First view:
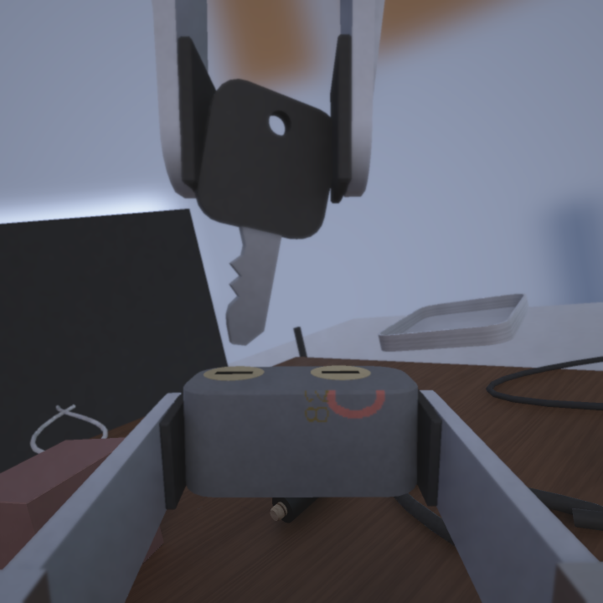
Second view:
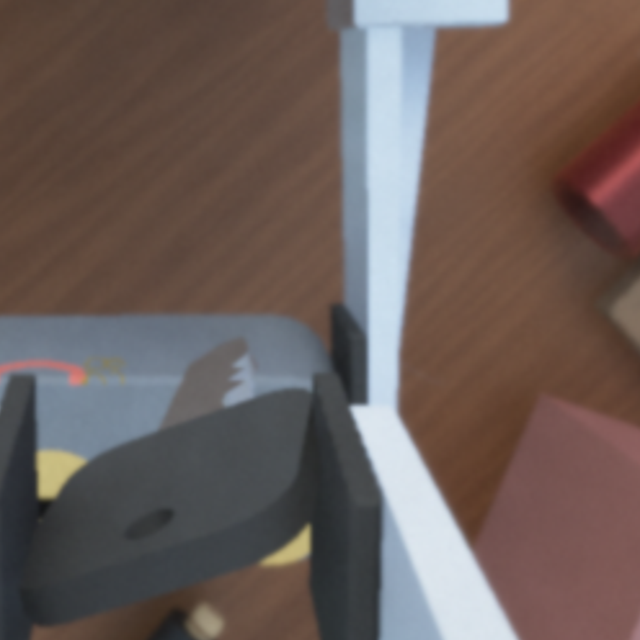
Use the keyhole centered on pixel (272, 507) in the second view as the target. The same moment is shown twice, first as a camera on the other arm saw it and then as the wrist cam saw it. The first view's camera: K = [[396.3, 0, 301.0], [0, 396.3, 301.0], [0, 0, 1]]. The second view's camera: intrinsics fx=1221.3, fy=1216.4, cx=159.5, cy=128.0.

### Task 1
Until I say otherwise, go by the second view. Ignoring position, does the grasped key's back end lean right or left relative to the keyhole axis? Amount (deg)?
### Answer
Left, 11.1 deg

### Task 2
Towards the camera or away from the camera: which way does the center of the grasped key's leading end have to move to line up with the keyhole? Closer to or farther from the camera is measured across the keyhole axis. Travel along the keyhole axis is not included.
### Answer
Away

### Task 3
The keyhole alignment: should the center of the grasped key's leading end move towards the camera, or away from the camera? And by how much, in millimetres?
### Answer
Away, 24 mm

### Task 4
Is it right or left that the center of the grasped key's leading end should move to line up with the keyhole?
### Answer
Right

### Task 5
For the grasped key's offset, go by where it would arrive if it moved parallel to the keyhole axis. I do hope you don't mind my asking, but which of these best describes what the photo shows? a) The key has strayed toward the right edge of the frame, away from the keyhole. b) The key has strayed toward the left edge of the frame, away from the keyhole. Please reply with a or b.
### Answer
b

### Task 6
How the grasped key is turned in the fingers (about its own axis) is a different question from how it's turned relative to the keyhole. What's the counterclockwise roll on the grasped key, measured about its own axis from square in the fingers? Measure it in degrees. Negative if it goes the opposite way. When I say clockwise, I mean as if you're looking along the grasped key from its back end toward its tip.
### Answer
+24.4

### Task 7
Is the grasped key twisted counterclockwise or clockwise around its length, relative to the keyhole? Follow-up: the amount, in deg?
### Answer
Counterclockwise, 24.3 deg

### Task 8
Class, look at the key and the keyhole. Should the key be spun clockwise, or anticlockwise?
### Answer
clockwise
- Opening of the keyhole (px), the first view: (234, 372)
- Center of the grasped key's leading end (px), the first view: (237, 343)
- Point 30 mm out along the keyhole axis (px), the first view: (231, 246)
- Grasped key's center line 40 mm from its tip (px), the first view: (278, 119)
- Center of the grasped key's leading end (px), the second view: (234, 349)
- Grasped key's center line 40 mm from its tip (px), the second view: (154, 550)
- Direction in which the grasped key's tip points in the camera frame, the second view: [0.20, -0.19, 0.96]
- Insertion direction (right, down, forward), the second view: [0.01, -0.18, 0.98]
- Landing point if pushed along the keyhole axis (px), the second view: (229, 314)
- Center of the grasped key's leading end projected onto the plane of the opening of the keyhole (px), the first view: (238, 403)

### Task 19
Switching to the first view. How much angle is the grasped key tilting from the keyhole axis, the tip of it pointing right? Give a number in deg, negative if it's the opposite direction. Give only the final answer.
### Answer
-11.0

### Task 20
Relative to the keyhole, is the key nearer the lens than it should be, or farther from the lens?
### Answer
Nearer

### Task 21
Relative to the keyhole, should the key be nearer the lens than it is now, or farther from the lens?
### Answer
Farther
